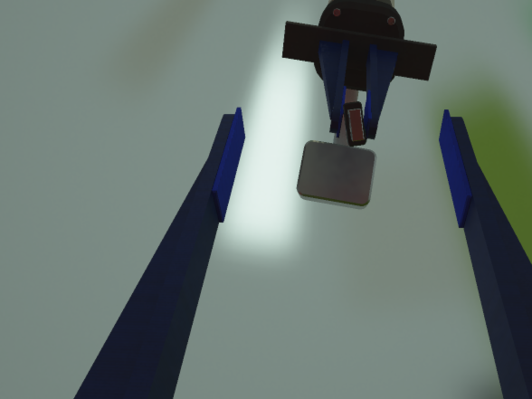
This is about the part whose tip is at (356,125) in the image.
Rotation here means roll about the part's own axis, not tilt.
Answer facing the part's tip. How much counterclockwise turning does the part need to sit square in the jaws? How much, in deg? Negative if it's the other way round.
-17
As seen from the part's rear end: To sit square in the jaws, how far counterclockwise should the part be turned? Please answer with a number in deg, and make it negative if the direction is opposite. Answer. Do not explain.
+17
